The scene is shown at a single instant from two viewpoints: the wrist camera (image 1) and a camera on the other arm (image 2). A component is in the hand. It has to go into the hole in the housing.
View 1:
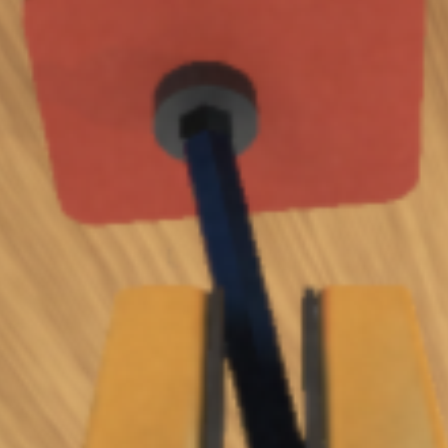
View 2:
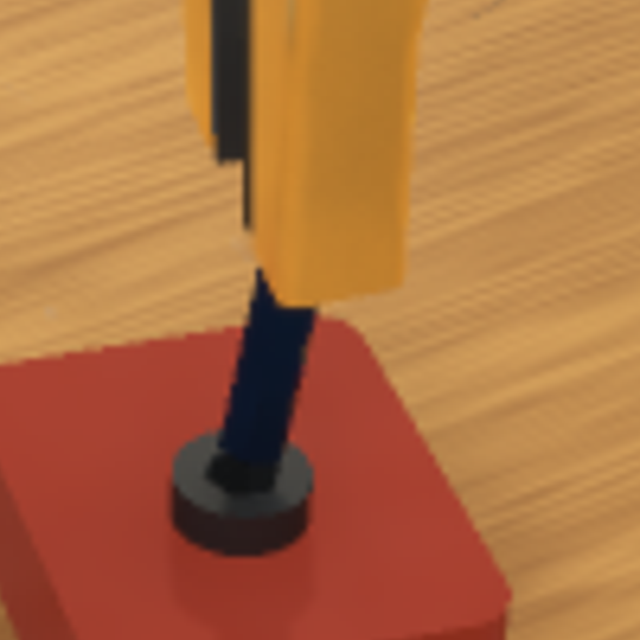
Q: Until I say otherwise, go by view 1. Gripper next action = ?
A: Swing the component's rear end 8 degrees left and 11 degrees closer to the camera, pivoting on its leading end. Twist it 3 degrees counterclockwise, as seen from its rear end. Move the component 0.6 mm closer to the camera. Then slide it straight in.
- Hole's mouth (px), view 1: (205, 126)
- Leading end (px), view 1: (207, 143)
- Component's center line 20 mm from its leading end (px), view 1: (245, 316)
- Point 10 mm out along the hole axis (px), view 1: (209, 196)
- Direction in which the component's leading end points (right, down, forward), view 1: [-0.21, -0.82, 0.53]
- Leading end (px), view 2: (251, 450)
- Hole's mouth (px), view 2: (242, 472)
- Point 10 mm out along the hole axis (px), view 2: (249, 366)
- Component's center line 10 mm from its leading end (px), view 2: (278, 333)
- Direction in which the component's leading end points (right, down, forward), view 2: [-0.19, 0.88, 0.43]
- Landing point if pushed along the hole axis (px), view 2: (249, 471)
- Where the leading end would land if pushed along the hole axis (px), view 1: (206, 130)
